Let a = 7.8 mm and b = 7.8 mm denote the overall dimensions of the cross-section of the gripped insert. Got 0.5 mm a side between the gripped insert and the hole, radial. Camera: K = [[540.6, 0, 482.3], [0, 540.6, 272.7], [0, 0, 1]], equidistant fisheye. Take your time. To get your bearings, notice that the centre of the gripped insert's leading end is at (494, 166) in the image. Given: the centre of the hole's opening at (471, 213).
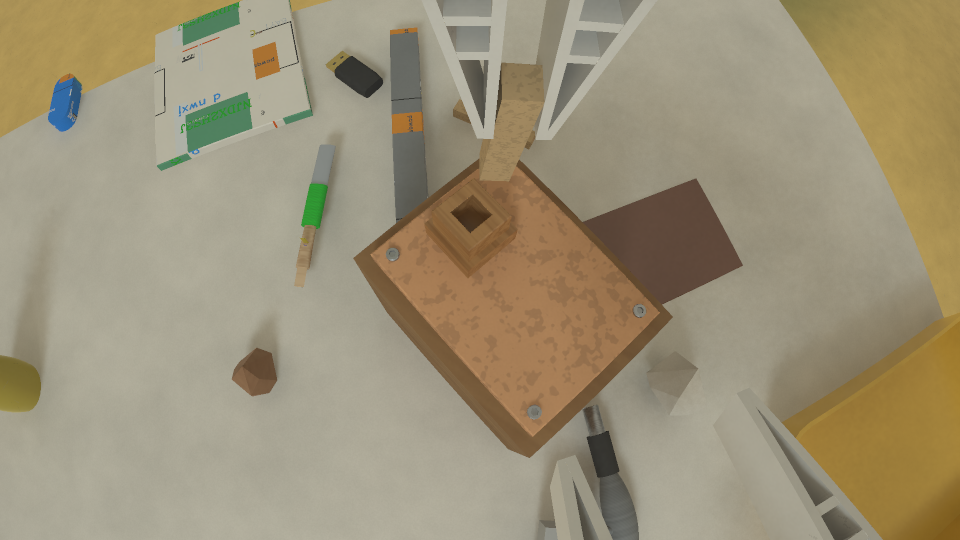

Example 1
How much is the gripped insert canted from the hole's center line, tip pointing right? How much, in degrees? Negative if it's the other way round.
-4
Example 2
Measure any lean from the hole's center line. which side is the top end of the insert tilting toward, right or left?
right
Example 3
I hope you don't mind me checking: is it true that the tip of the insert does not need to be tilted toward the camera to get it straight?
No
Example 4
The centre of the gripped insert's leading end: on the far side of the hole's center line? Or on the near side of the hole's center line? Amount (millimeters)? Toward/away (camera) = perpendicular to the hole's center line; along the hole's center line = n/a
4.1 mm to the far side
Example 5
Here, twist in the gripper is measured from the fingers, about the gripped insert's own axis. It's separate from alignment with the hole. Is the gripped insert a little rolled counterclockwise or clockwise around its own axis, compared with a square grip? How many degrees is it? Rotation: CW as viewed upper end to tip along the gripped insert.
0°
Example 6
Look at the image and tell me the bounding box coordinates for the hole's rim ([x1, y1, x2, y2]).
[450, 194, 492, 232]
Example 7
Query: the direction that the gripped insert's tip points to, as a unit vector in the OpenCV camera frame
[-0.09, 0.14, 0.99]
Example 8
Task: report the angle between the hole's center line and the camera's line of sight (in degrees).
23
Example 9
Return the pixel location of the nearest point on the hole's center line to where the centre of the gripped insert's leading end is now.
(472, 179)
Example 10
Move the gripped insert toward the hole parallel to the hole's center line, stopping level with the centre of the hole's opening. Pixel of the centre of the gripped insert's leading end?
(490, 202)
